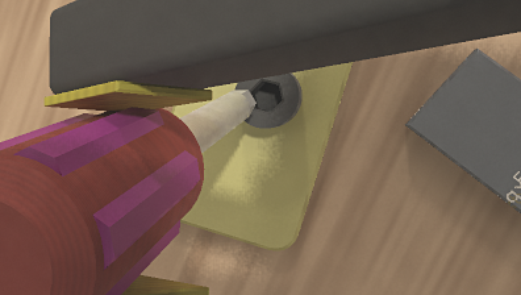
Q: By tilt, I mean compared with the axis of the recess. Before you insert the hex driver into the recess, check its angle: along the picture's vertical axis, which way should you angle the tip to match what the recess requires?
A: Down
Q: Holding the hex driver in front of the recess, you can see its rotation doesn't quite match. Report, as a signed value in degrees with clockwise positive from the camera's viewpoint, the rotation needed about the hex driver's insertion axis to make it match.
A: +16 degrees
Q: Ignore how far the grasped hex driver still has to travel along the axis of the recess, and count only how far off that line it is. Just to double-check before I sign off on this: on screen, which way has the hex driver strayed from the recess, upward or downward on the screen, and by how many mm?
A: Downward, 2 mm
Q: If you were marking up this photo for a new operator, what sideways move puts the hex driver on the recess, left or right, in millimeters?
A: Right, 5 mm
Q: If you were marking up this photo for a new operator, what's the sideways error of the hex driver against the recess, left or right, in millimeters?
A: Left, 5 mm
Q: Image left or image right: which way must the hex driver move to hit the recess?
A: Image right
